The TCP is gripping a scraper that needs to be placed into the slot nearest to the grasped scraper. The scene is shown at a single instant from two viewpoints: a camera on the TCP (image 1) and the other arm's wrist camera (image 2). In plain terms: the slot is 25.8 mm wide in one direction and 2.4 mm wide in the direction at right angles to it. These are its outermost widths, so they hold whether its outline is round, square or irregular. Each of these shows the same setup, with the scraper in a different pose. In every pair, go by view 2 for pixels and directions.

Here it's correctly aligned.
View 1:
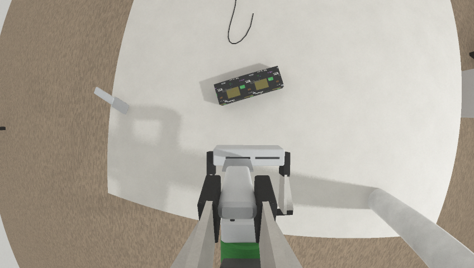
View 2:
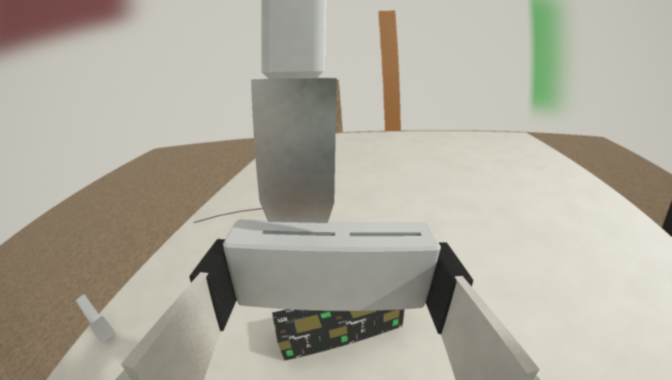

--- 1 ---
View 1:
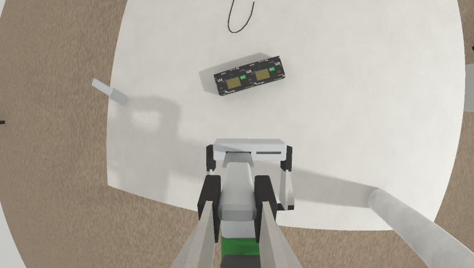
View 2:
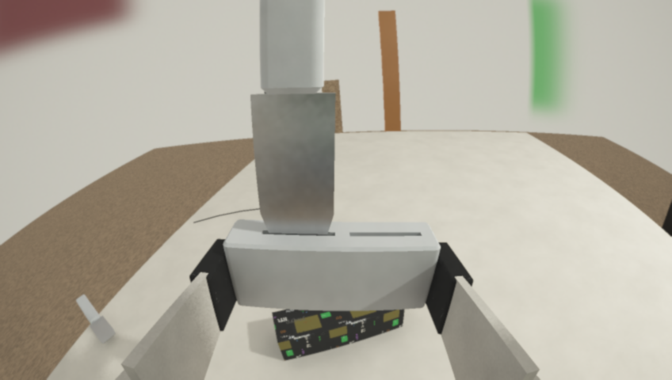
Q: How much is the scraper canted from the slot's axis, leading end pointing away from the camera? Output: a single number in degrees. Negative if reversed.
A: 0
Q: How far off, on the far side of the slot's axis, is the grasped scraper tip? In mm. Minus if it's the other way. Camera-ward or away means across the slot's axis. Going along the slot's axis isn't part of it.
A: 0
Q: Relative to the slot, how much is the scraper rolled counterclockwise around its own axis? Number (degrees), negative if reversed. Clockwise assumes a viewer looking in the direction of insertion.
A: 0
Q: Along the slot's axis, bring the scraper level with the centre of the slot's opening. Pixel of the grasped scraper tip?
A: [297, 233]
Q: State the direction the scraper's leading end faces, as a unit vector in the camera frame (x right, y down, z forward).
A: [-0.01, 0.91, 0.42]

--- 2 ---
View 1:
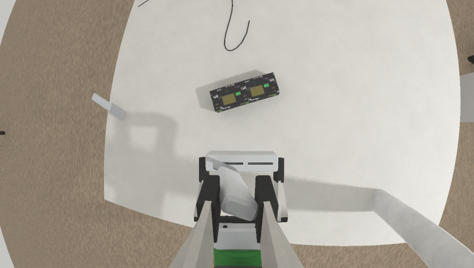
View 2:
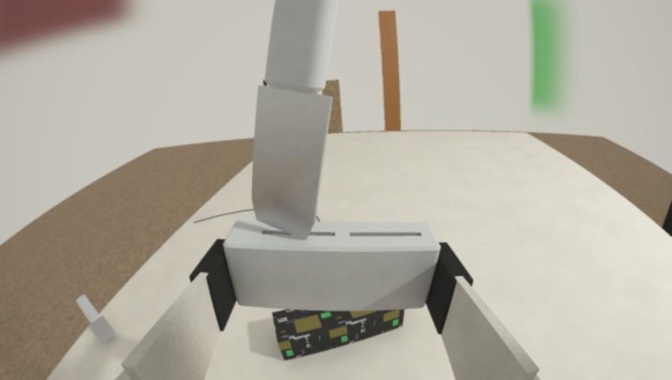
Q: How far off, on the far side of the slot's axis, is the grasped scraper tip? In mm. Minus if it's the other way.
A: 1
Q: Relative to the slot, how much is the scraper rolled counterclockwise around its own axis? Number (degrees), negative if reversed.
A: -24
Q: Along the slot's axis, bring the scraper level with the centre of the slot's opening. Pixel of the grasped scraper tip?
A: [280, 232]
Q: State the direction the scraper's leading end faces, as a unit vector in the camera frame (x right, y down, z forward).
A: [-0.15, 0.90, 0.41]
